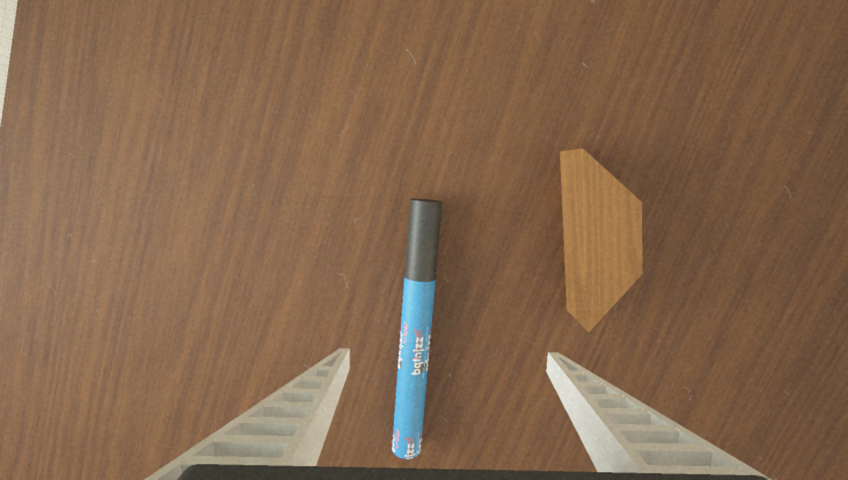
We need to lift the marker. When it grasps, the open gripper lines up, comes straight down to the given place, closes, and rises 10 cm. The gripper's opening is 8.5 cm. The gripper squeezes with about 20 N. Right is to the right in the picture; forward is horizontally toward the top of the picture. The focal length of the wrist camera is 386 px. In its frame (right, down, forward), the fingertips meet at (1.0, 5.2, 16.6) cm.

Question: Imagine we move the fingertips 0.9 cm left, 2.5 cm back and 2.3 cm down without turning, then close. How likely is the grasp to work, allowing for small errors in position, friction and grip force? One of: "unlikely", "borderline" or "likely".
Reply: unlikely

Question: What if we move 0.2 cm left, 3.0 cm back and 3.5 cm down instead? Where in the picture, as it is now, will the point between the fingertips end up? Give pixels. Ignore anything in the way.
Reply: (440, 380)

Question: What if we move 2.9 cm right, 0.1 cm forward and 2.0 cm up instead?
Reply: (528, 382)

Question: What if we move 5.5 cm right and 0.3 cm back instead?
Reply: (576, 366)

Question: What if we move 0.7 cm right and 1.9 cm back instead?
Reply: (464, 400)

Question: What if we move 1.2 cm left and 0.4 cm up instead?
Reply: (419, 364)

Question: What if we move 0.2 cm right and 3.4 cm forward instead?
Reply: (455, 283)
